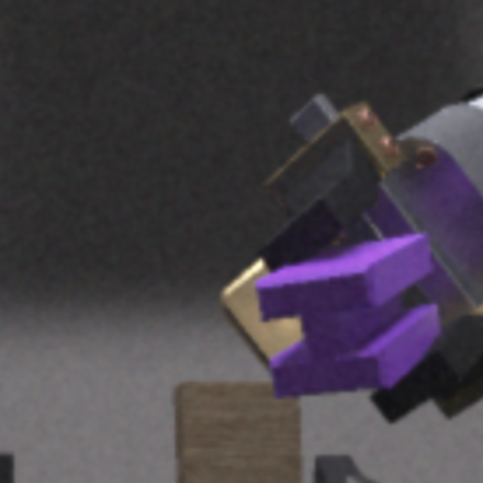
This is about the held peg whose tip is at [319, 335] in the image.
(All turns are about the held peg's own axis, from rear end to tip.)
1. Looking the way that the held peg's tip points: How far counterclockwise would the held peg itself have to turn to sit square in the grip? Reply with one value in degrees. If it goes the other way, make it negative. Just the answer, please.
-28
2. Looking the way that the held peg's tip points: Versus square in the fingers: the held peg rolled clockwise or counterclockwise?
counterclockwise
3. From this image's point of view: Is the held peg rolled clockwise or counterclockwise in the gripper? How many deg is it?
clockwise, 28°
